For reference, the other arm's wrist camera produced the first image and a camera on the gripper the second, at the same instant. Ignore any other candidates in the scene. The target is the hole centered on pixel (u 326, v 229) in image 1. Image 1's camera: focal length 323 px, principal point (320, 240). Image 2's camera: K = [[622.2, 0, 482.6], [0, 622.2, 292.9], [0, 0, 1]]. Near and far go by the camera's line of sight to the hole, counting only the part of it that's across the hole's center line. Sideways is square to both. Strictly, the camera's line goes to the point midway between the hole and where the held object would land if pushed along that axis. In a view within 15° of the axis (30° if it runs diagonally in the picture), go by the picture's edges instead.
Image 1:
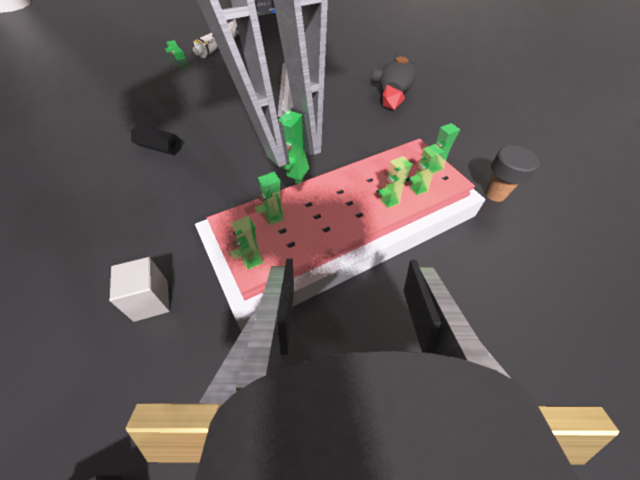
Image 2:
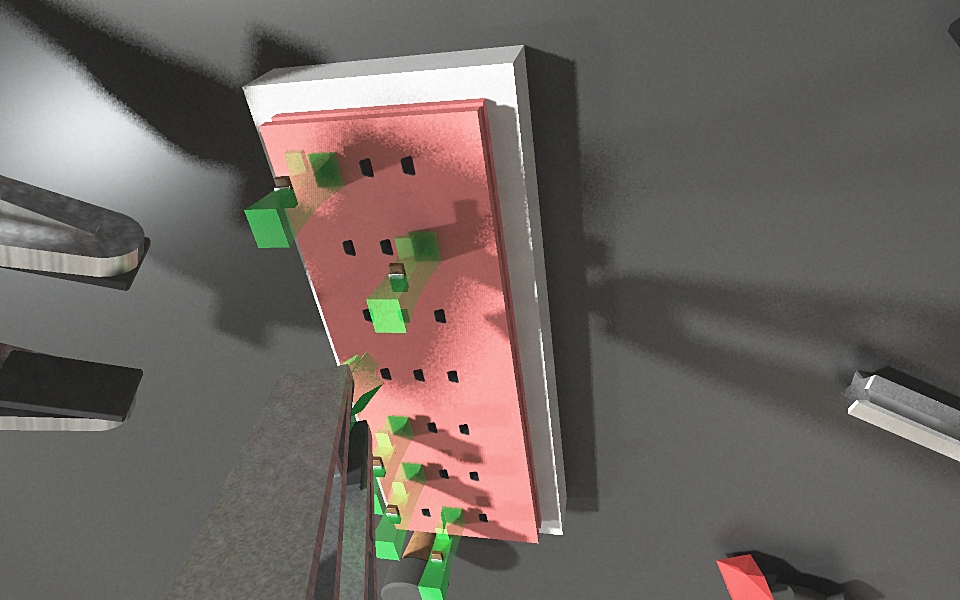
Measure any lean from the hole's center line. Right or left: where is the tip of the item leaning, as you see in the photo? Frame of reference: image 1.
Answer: right

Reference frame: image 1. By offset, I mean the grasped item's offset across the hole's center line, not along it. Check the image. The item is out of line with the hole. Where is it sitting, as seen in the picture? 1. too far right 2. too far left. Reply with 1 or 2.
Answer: 2

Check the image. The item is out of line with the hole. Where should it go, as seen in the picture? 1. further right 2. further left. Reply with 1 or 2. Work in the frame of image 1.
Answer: 1

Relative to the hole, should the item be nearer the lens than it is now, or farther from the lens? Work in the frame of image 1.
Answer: Nearer

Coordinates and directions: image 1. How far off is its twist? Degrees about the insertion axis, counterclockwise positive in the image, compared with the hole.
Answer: +31.1

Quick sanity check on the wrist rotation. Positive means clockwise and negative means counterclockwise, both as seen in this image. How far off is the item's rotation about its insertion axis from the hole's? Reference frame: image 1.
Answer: -31.1°

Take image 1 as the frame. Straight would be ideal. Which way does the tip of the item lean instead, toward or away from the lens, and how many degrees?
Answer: Away from the lens, 2.7°

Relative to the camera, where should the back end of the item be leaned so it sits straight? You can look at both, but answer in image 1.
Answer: Away from the camera
